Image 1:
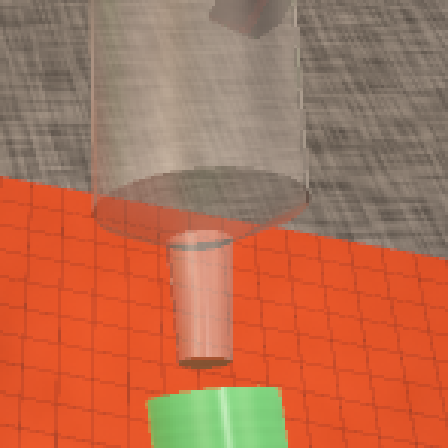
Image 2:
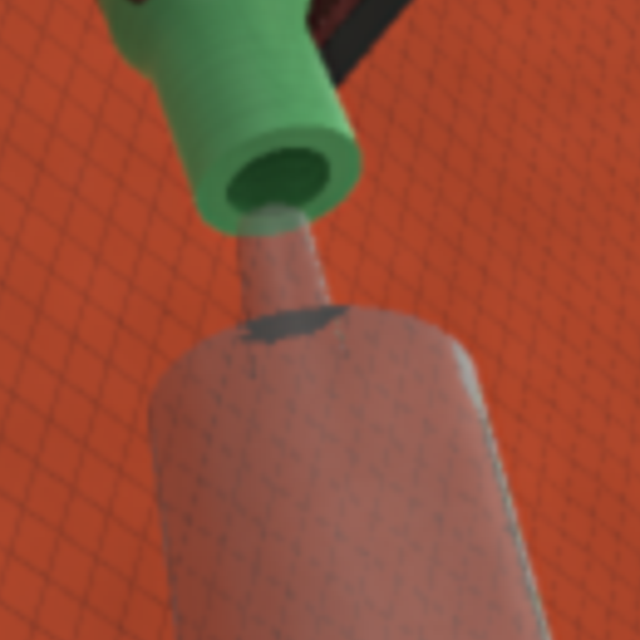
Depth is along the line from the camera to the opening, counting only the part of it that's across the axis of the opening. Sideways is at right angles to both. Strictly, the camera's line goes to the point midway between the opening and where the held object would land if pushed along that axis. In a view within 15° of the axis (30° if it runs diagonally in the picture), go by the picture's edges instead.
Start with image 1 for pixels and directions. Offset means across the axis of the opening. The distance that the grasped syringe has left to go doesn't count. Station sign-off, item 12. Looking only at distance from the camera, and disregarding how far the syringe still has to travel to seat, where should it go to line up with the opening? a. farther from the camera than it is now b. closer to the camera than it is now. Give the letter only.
b
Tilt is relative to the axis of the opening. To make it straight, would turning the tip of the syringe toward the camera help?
No
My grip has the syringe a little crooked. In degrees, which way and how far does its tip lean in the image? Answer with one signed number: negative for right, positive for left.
4.2°
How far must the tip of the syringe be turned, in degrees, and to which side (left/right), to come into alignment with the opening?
4.2 degrees, right
